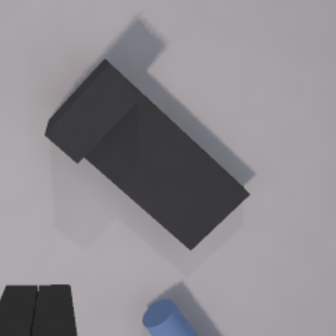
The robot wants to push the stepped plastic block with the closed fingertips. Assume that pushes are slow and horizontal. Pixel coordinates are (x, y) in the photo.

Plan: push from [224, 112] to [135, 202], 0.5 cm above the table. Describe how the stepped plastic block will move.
It slides, and turns clockwise by about 55° (seen from above).
